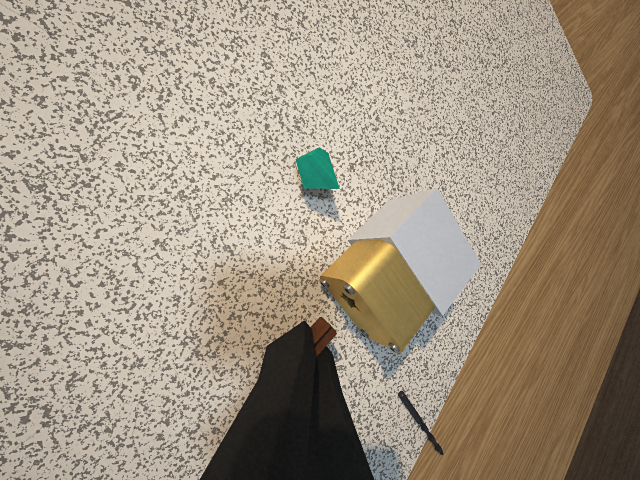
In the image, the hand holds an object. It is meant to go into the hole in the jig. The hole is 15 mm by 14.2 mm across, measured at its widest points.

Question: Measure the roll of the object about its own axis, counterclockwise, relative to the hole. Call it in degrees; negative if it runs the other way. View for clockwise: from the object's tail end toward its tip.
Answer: -2

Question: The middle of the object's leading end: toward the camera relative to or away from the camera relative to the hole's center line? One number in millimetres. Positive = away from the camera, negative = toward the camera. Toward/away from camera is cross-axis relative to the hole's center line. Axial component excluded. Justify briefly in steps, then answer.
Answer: Tip at x=328, y=323, hole at x=348, y=301
Gap along the axis ≈ 16.1 mm
Pushed straight in, it lands at x=349, y=300
Its miss has a component of 0.8 px toward the camera
Scale that way ≈ 0.53 px/mm
Offset = 0.8 / 0.53 = 1.5 mm
=> -1.5
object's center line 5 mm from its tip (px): x=321, y=331
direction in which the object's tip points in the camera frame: [0.69, -0.69, 0.23]
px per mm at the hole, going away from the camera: 0.5
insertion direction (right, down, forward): [0.69, -0.64, 0.34]
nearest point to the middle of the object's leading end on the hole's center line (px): x=328, y=323
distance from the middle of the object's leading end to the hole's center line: 1.6 mm
